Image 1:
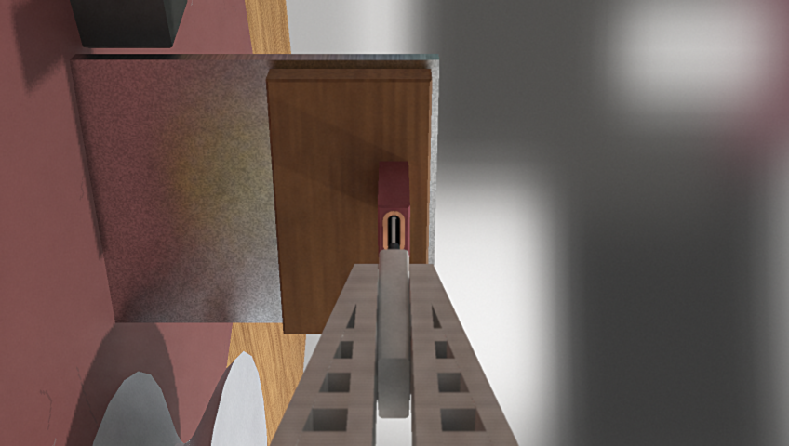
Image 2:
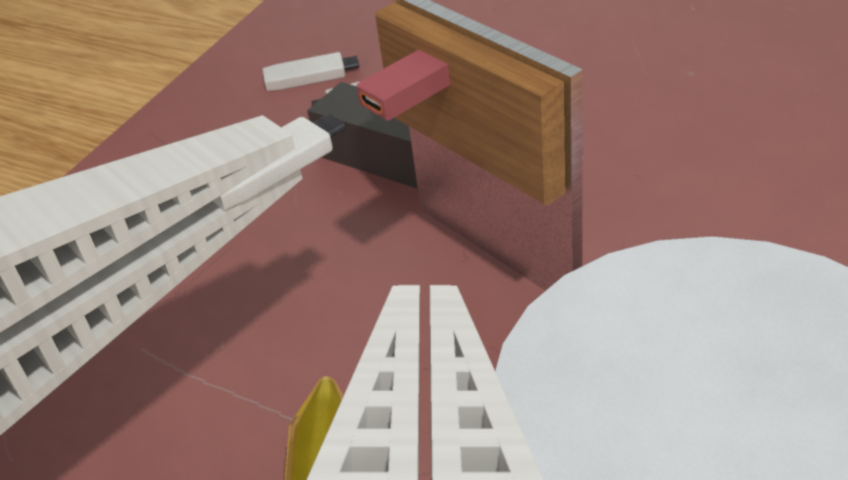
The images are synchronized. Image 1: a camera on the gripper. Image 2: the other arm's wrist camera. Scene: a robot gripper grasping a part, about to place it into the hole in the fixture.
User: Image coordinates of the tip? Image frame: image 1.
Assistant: [393, 260]
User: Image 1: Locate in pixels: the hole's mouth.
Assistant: [393, 232]
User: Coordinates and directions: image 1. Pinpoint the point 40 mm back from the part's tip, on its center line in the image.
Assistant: [393, 383]
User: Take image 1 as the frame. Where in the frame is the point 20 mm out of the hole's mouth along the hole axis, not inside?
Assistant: [393, 281]
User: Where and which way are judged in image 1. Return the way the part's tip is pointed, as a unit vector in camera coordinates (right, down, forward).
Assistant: [0.00, -0.46, 0.89]
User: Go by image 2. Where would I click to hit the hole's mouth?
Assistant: [371, 102]
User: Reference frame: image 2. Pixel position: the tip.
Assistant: [337, 121]
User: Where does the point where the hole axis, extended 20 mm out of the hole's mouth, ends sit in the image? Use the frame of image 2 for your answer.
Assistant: [314, 135]
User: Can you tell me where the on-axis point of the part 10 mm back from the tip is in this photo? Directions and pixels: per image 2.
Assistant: [308, 138]
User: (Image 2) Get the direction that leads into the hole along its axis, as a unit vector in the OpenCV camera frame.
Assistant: [0.75, -0.50, 0.44]
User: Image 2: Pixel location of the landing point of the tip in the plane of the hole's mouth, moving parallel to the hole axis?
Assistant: [370, 102]
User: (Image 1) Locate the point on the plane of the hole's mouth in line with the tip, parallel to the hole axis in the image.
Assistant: [393, 232]
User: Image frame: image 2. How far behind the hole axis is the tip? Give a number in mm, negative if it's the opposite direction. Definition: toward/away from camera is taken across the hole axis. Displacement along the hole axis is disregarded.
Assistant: 0
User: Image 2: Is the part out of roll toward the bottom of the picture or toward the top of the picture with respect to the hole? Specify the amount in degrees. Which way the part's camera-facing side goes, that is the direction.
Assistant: 0°
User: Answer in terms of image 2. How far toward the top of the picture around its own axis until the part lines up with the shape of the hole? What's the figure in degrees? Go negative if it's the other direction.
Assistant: 0
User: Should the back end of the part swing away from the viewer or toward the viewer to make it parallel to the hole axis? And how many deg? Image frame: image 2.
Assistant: 0°
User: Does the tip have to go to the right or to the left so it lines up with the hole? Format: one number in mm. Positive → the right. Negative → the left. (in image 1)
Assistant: 0
